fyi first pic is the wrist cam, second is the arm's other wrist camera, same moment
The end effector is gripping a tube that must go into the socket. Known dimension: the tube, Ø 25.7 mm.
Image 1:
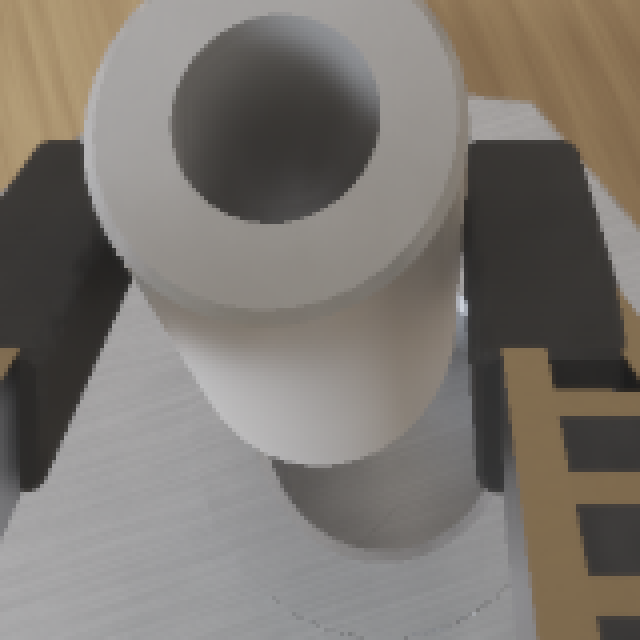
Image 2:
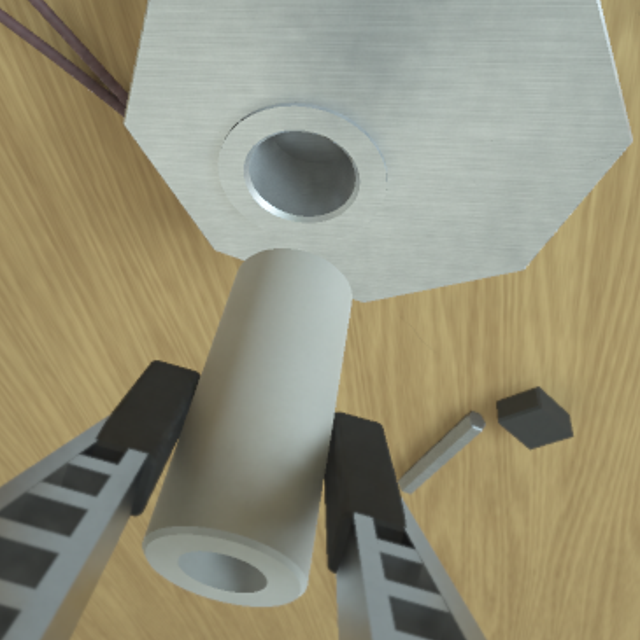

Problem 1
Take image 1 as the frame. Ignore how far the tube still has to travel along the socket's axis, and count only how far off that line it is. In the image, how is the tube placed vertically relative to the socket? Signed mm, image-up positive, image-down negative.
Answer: +2.9 mm
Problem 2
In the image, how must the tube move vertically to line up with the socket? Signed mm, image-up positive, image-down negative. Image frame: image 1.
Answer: -2.9 mm
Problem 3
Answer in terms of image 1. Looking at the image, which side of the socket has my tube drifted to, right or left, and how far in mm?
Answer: Left, 4.3 mm
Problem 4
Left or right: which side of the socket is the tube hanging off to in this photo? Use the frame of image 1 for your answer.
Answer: left
